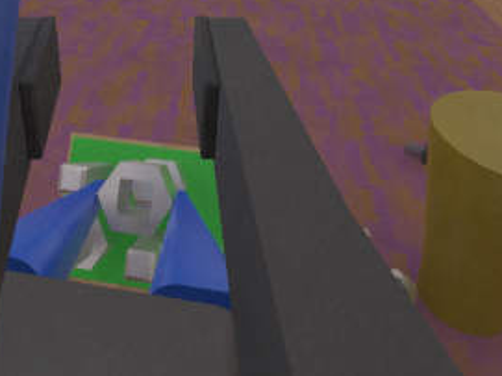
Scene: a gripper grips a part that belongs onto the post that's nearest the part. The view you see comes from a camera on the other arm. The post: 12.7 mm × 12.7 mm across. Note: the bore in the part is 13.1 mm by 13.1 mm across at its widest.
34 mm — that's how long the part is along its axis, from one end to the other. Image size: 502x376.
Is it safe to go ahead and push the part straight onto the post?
Yes. It's lined up and straight, so slide it straight on.
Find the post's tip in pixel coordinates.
(148, 190)
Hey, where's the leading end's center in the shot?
(146, 191)
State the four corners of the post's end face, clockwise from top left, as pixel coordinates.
(138, 177), (161, 180), (158, 204), (135, 201)
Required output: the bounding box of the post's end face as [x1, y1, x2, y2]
[135, 177, 161, 204]
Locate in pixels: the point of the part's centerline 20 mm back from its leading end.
(140, 195)
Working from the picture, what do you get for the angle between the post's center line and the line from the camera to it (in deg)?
8
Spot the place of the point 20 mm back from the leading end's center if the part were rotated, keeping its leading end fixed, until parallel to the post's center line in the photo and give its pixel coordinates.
(140, 195)
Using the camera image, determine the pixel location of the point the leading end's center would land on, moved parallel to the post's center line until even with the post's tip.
(148, 190)
